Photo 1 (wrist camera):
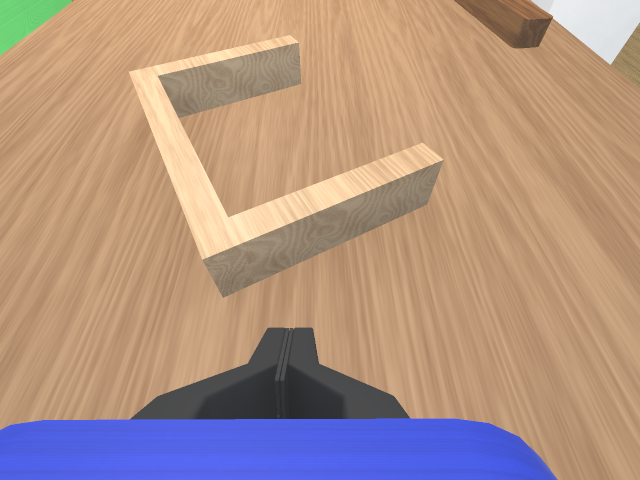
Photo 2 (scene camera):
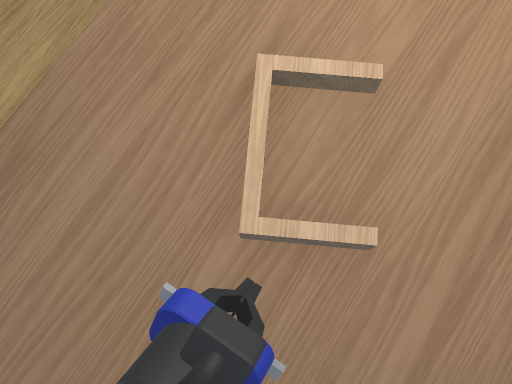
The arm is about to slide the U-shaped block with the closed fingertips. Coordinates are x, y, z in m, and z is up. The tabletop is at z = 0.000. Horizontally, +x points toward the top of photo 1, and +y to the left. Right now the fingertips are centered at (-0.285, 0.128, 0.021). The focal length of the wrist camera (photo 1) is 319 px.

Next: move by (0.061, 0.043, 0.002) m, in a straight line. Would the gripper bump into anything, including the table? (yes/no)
yes

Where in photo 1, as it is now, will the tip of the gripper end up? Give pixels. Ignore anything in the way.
(197, 212)

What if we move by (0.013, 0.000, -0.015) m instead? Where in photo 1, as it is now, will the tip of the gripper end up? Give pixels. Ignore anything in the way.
(296, 337)

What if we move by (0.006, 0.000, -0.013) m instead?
(294, 354)

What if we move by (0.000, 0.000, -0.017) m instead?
(295, 376)

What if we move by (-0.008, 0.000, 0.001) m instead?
(289, 388)

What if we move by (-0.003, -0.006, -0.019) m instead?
(310, 386)
